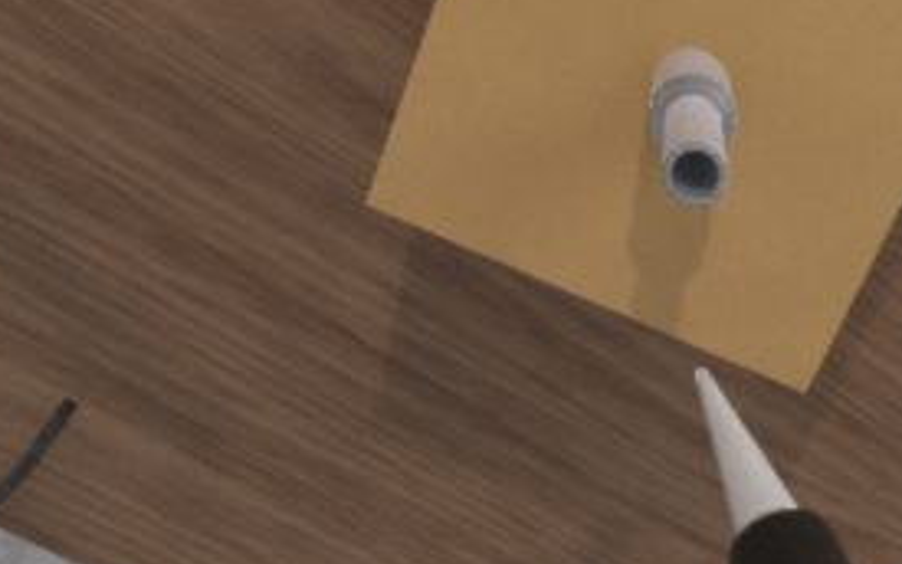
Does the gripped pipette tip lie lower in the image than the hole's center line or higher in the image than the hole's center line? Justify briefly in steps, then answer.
Tip at (701, 373), hole at (695, 174)
Gap along the axis ≈ 75.8 mm
Pushed straight in, it lands at (695, 228)
Its miss has a component of 53.8 px down in the image
Scale that way ≈ 5.46 px/mm
Offset = 53.8 / 5.46 = 9.9 mm
Answer: Lower

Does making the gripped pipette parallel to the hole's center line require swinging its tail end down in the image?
No
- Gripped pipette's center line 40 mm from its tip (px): (765, 516)
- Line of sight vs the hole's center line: 13 deg
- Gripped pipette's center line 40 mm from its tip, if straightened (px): (706, 503)
